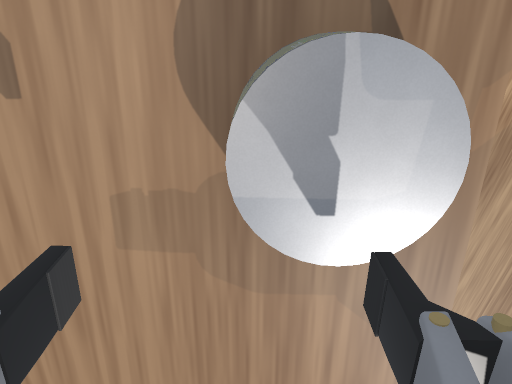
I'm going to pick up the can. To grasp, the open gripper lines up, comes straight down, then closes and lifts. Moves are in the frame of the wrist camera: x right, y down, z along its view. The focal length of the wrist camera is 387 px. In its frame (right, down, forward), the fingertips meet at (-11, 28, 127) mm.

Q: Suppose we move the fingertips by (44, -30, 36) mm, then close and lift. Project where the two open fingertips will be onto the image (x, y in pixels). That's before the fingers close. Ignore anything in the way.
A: (220, 184) and (446, 189)

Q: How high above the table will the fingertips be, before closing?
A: 13 mm

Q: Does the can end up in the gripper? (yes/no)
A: yes

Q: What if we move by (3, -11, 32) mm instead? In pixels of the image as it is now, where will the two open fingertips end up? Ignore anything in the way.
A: (119, 231) and (350, 235)

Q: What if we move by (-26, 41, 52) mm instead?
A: (73, 339) and (279, 343)

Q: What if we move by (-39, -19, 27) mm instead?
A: (11, 210) and (250, 215)

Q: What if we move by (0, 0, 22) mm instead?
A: (103, 261) and (350, 266)

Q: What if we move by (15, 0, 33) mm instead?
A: (149, 257) and (379, 261)
